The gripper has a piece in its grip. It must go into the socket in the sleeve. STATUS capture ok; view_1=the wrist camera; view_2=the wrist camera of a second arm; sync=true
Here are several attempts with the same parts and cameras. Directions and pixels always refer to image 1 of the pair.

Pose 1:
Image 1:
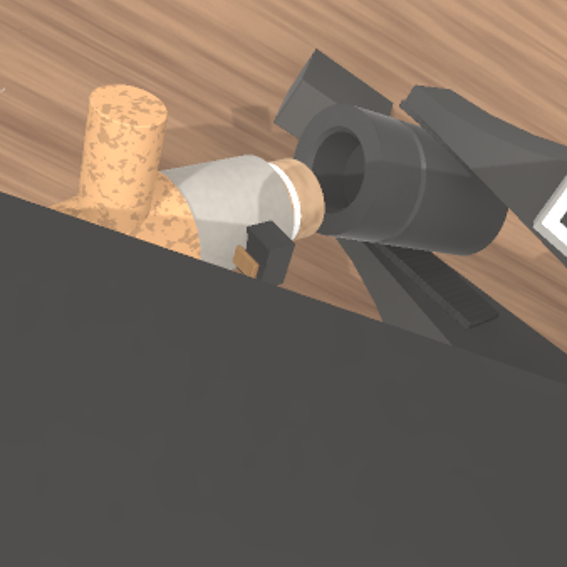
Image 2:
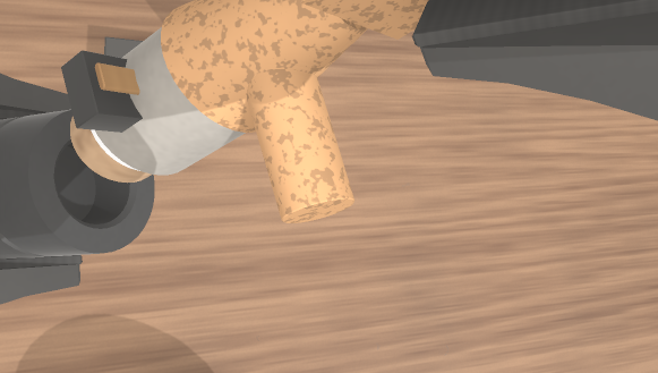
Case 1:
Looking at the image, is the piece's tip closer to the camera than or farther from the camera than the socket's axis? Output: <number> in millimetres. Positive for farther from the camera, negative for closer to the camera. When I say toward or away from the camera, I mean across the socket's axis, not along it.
0.0
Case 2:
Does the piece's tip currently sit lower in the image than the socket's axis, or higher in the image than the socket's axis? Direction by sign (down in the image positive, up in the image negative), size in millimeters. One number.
3.9
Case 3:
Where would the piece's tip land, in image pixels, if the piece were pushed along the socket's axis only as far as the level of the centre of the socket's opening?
(328, 203)

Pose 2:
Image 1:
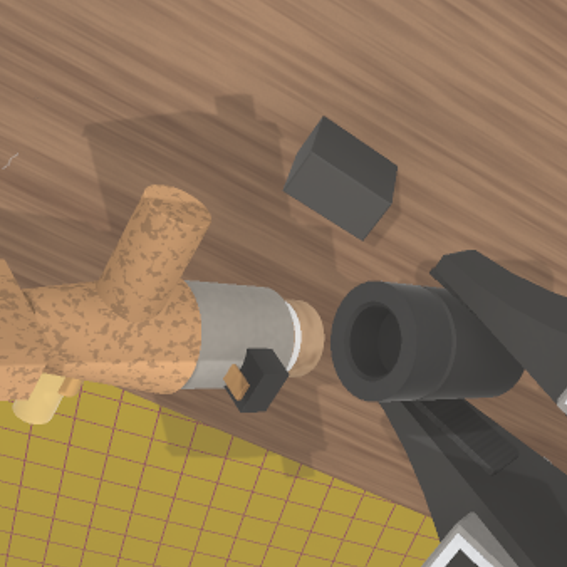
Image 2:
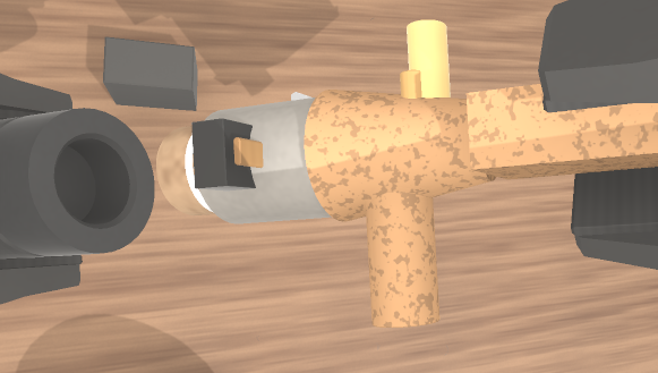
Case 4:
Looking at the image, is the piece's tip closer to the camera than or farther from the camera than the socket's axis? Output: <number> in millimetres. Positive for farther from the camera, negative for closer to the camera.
0.0
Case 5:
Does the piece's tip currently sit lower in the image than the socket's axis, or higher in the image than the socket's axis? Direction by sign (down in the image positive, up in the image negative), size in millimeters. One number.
0.0
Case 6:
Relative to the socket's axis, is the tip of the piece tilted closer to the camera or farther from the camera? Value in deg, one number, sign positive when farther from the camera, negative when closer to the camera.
0
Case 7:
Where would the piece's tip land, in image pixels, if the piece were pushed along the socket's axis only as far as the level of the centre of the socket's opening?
(372, 341)

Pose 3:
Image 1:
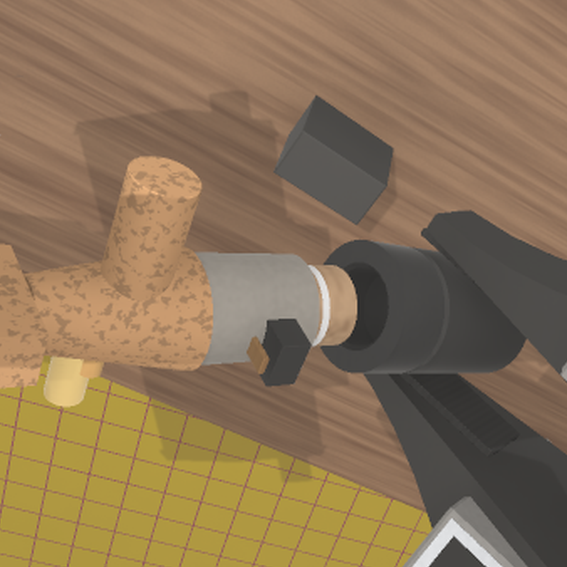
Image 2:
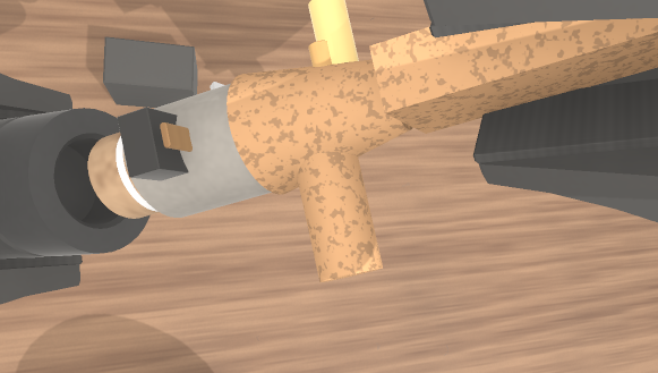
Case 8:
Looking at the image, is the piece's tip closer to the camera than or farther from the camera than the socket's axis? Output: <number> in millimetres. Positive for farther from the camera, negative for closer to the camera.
0.0
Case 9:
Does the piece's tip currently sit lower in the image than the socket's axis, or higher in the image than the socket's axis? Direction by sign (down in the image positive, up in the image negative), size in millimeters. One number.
0.0
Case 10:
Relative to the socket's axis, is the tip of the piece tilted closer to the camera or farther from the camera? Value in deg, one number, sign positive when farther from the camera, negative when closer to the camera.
-10
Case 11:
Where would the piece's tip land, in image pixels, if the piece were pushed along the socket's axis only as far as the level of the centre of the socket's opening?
(356, 306)

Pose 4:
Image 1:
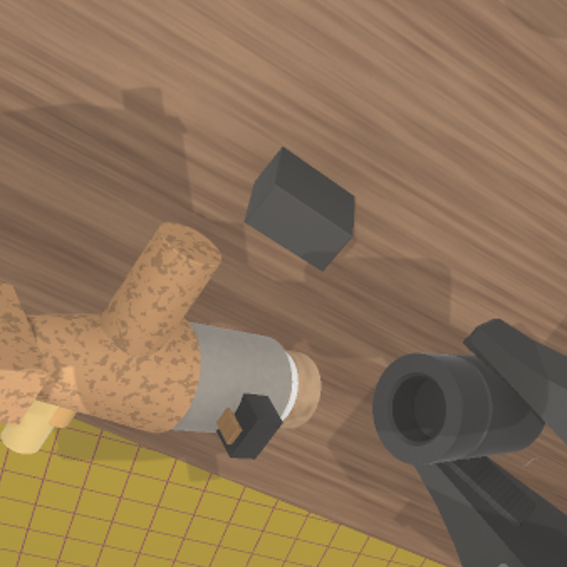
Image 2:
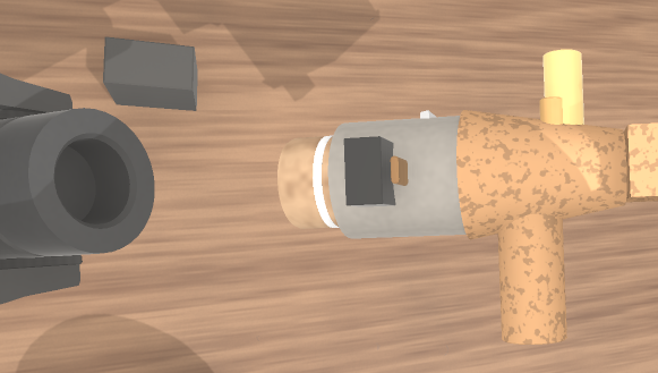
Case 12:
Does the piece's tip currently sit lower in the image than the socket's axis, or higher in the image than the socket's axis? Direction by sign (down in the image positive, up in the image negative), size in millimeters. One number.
-2.8
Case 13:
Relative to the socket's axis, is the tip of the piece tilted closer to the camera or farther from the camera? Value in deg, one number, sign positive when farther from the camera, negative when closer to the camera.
-5
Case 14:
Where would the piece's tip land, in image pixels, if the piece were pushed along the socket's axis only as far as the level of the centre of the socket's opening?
(416, 388)

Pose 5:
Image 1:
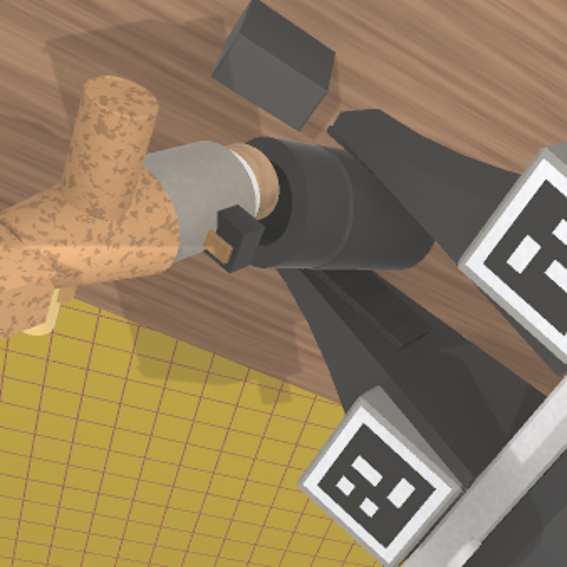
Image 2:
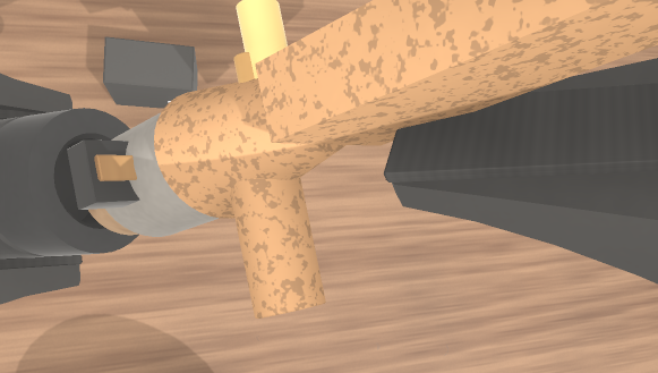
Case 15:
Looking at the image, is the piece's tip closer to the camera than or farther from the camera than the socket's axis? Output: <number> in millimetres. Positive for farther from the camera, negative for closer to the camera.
0.6
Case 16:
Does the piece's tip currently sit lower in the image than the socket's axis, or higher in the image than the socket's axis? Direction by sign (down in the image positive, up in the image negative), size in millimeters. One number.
-2.4
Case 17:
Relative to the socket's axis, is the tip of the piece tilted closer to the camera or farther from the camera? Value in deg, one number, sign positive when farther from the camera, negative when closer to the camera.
9
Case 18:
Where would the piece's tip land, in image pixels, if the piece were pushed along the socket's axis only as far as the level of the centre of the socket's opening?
(260, 182)

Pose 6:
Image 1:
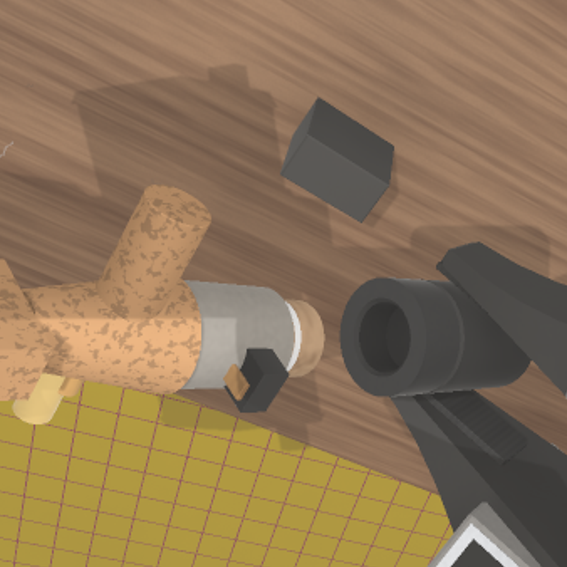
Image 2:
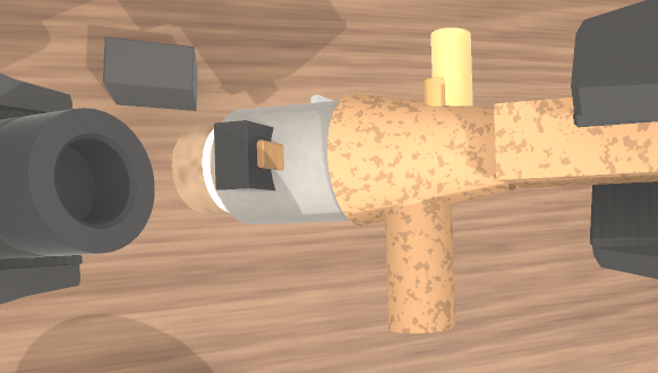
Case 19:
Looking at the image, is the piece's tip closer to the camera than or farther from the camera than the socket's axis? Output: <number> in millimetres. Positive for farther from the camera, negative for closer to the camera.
0.0
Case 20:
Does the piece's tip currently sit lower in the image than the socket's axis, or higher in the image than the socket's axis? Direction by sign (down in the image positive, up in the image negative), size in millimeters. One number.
0.0
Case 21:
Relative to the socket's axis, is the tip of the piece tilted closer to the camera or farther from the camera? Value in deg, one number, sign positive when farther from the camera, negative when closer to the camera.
0
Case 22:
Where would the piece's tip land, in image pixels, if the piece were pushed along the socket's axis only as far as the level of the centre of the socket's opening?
(381, 337)
